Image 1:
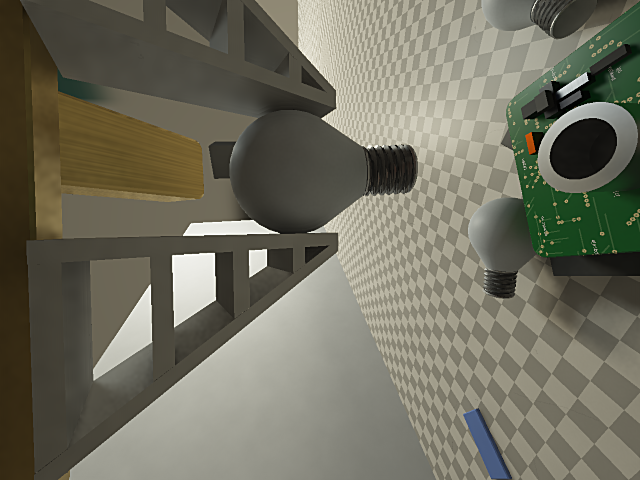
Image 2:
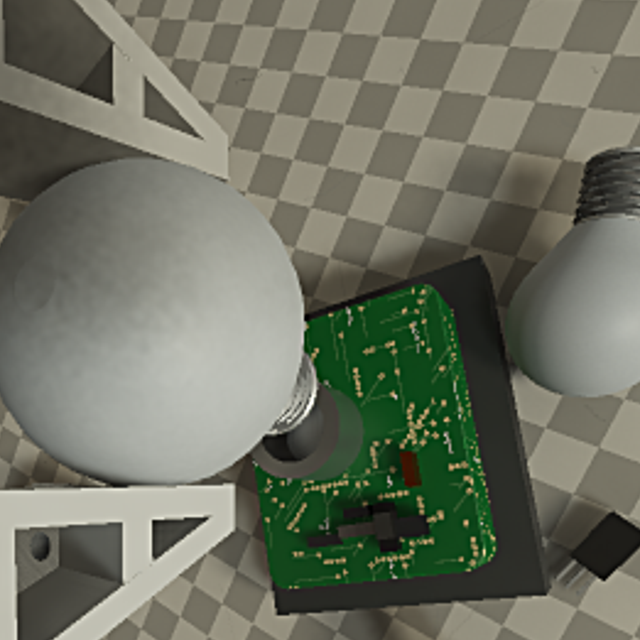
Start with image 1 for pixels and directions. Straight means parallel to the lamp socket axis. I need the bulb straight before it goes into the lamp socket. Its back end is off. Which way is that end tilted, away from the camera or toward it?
Away from the camera.
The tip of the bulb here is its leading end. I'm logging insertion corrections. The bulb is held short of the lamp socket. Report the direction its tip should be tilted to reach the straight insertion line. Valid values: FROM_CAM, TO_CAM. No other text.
FROM_CAM
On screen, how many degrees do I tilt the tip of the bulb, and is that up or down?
1.7°, down
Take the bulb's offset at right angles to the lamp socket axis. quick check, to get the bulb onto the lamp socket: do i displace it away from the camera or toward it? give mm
toward the camera, 14.5 mm
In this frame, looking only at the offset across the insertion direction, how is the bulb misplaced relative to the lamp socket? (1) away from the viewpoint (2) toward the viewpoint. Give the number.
1
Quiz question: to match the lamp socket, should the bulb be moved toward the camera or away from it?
Toward it
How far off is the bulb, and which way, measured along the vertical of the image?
4.4 mm toward the bottom
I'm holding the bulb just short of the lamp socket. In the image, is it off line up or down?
down
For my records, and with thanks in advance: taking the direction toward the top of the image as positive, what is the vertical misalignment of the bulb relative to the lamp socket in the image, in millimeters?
-4.4 mm
